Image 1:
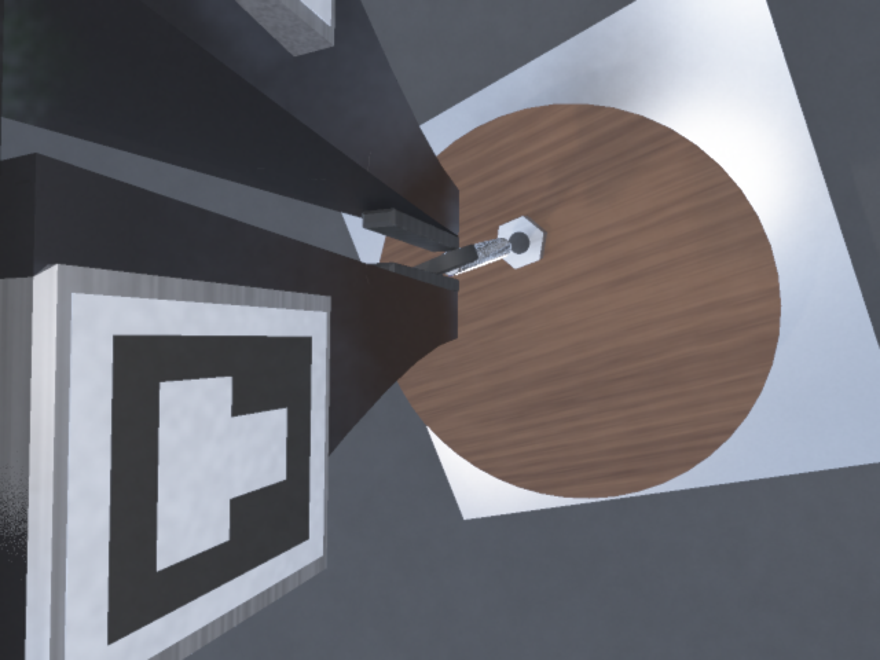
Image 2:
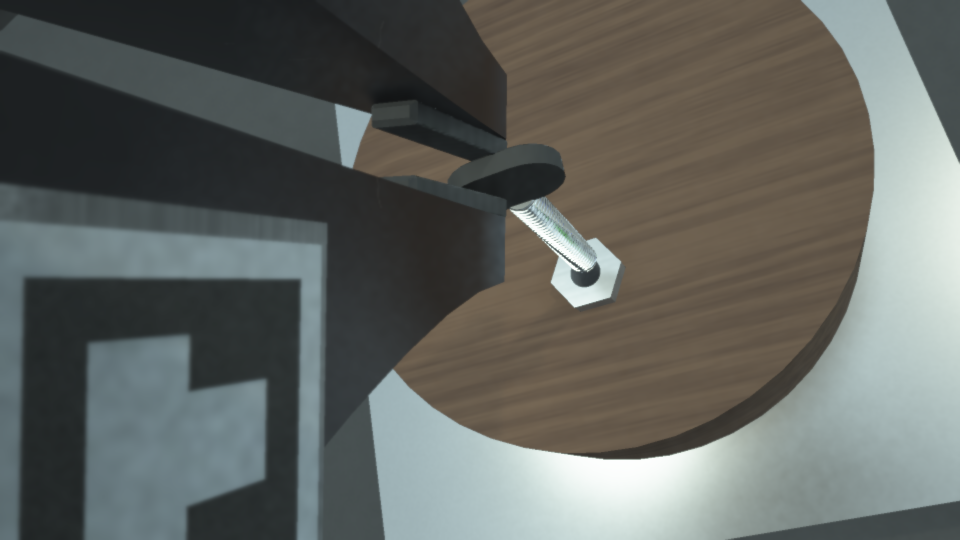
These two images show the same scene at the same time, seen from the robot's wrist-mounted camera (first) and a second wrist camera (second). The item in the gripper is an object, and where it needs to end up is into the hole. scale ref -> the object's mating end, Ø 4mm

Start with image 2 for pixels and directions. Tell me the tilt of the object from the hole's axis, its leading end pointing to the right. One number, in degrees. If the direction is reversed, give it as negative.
0
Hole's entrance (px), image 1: (519, 242)
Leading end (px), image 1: (502, 247)
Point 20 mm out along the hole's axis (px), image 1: (485, 253)
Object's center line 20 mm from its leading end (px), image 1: (463, 259)
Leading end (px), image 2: (583, 259)
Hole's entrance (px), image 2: (585, 272)
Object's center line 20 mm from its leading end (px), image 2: (536, 211)
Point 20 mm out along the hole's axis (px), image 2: (541, 230)
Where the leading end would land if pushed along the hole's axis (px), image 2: (595, 271)
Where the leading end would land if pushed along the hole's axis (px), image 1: (511, 244)
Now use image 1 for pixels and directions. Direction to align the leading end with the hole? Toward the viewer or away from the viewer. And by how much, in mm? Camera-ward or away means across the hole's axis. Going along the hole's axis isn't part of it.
2 mm toward
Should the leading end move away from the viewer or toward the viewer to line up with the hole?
Toward
